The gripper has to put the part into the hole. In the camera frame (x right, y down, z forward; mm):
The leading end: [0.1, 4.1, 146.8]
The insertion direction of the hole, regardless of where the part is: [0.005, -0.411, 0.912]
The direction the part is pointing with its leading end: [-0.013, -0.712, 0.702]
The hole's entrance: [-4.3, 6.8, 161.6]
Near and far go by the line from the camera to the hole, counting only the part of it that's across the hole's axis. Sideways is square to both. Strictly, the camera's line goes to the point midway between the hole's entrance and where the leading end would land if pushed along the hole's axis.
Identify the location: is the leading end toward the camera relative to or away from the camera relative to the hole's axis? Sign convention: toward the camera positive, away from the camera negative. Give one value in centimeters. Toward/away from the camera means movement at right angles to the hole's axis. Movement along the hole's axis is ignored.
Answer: +0.87
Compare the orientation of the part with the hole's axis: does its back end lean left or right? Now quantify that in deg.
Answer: 2° right
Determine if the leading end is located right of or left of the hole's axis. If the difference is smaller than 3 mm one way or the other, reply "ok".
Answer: Right
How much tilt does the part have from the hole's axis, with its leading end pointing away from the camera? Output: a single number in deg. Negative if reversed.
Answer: -21
